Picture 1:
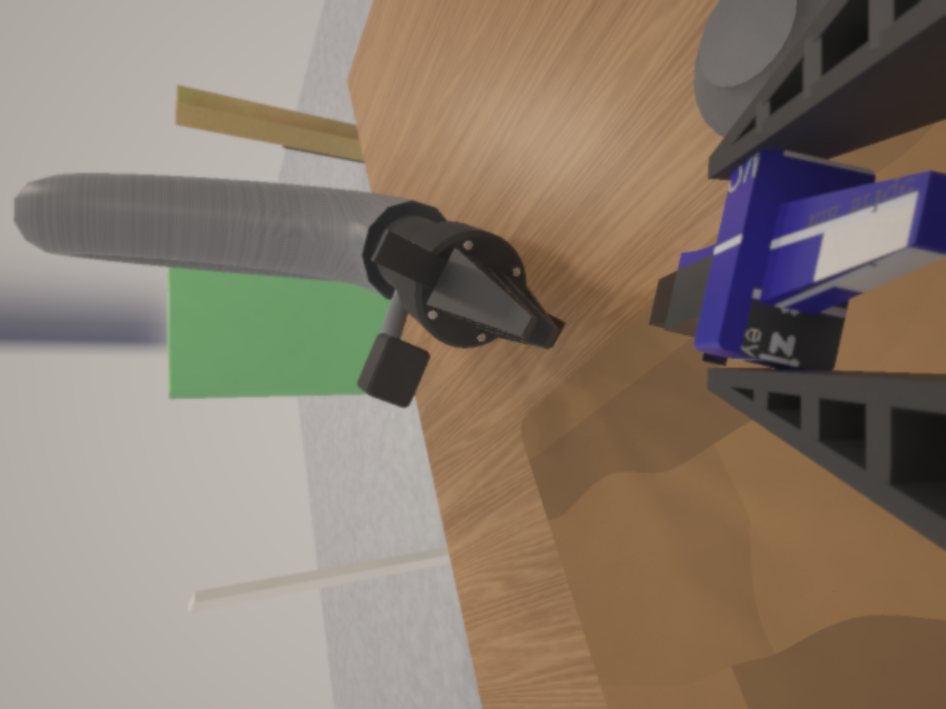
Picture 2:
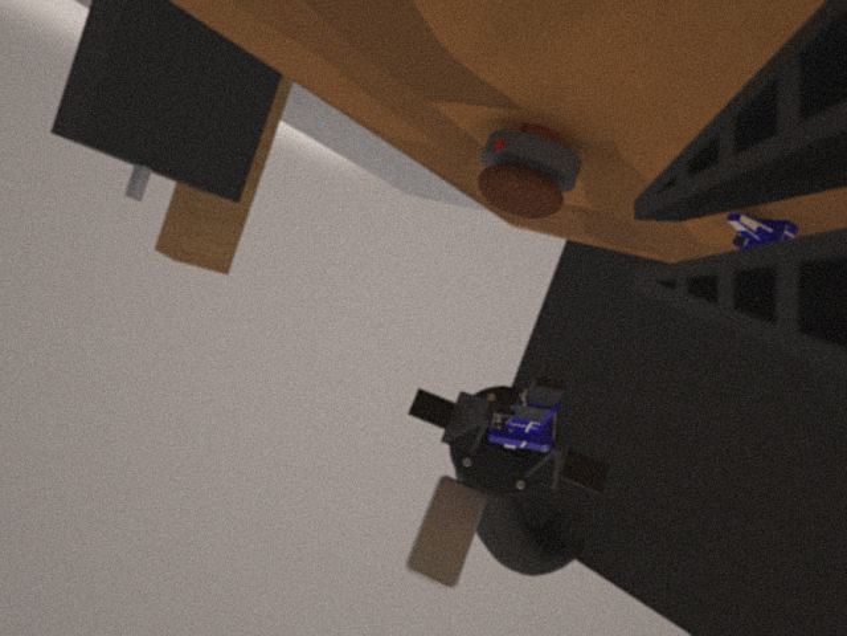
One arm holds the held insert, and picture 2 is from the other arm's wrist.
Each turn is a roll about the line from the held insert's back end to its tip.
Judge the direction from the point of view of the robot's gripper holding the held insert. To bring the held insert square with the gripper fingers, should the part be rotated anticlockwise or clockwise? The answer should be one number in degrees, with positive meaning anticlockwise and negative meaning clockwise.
12.4
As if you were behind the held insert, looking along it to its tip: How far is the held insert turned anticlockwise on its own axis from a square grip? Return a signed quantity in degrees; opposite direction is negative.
-12.4
